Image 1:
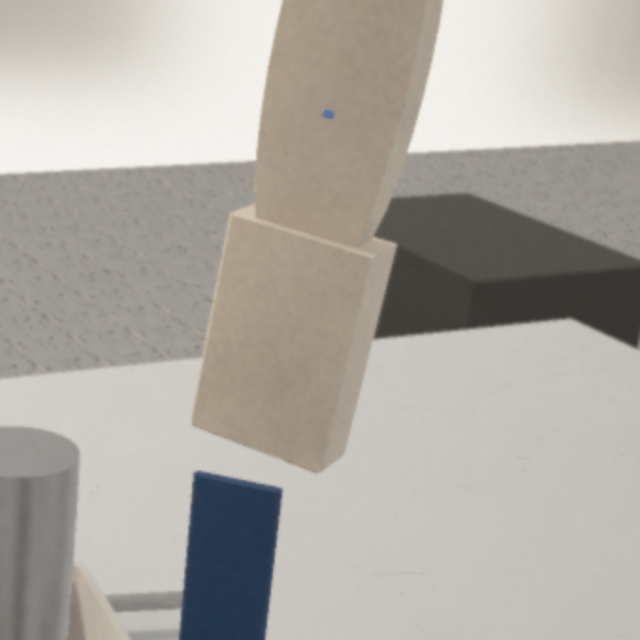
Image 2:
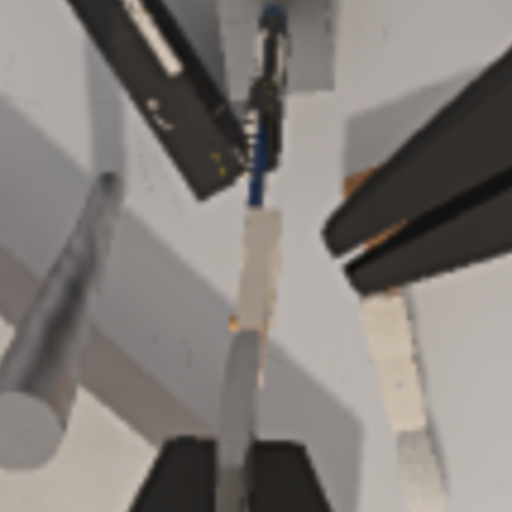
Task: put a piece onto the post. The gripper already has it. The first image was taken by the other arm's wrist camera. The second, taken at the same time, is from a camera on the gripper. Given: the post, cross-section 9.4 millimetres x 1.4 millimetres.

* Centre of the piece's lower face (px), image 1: (266, 440)
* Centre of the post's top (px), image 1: (237, 481)
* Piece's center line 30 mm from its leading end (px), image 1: (333, 134)
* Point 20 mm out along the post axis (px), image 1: (257, 290)
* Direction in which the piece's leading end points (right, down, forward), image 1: [-0.13, 0.88, 0.46]
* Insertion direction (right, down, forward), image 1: [-0.04, 0.90, 0.43]
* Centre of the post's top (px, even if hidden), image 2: (250, 249)
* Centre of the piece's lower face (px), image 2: (262, 246)
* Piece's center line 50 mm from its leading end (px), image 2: (247, 357)
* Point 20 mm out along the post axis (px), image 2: (244, 298)
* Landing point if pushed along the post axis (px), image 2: (264, 232)
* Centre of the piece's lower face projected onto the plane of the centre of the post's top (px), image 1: (259, 498)

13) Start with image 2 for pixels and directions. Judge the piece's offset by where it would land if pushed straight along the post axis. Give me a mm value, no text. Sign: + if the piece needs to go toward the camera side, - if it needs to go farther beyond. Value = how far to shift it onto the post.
-4

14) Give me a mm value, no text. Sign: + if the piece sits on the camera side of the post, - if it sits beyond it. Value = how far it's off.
4

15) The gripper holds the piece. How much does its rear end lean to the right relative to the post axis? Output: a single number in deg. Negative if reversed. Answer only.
-1

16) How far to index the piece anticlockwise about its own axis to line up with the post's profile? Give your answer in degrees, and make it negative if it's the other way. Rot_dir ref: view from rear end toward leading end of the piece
10

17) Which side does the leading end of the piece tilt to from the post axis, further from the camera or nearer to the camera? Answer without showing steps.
Further

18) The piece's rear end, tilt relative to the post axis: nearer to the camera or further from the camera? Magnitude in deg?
Nearer, 6 deg

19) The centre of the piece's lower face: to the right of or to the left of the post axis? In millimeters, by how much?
Right, 2 mm

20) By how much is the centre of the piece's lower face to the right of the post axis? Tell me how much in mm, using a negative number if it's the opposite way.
2

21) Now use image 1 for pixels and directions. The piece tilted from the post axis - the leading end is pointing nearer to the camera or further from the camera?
Further

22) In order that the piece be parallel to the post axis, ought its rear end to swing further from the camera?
Yes

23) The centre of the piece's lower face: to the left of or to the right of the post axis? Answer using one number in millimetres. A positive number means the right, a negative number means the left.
2
